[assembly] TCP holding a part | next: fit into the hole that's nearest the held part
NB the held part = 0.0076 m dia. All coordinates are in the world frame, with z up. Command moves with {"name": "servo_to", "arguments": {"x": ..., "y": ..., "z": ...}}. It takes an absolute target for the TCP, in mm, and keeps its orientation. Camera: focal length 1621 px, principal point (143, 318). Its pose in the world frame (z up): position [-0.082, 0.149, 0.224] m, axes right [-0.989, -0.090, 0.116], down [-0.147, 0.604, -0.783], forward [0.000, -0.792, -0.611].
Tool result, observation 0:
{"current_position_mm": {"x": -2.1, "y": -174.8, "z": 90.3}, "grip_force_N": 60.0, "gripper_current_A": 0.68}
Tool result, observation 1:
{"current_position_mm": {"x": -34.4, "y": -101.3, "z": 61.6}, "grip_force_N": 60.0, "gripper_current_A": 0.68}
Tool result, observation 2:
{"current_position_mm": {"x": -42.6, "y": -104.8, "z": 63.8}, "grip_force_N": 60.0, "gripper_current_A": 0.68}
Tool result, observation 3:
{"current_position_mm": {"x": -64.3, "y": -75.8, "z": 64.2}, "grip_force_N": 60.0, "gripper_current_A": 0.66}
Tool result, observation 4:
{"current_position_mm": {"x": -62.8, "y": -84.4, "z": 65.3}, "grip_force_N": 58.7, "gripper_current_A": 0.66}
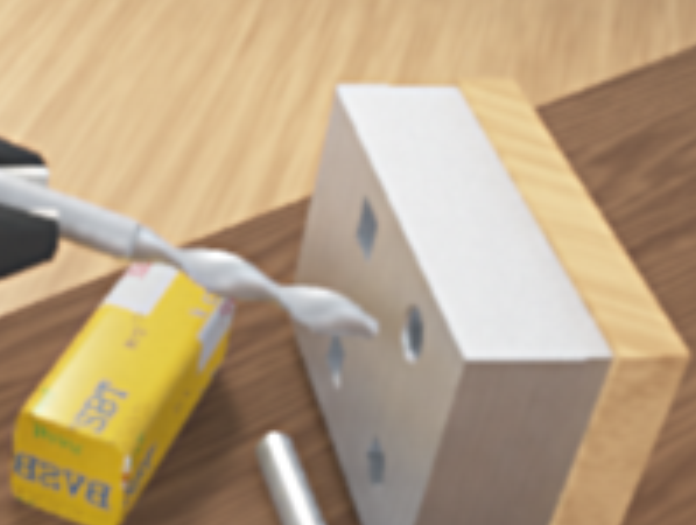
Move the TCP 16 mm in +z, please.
{"name": "servo_to", "arguments": {"x": -62.8, "y": -84.4, "z": 81.3}}
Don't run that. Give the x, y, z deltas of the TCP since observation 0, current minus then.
{"x": -60.7, "y": 90.4, "z": -25.0}
